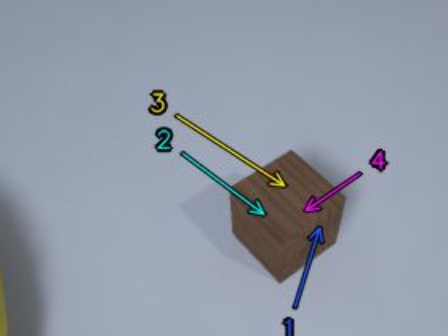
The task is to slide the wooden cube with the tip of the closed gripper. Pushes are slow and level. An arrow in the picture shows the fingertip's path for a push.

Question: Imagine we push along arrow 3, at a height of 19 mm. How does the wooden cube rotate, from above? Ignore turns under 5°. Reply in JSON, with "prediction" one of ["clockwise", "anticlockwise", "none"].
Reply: {"prediction": "clockwise"}
